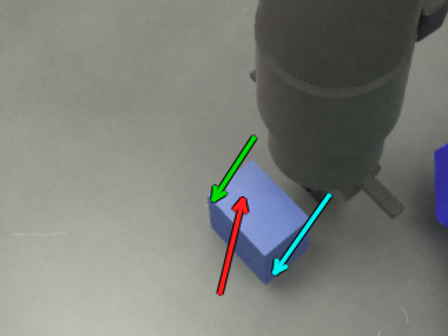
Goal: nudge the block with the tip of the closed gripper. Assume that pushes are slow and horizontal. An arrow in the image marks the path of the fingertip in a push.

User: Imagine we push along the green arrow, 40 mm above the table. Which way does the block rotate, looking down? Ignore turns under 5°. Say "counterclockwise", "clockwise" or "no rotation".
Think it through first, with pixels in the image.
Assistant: The push goes from (254, 137) to (213, 199).
In the image, it goes mostly down.
The center of mass is at (258, 223). Projected to the push's height, it's at (258, 210).
The push's line passes left of the center of mass.
Pushing down, left of the center of mass, turns it counterclockwise.
Answer: counterclockwise
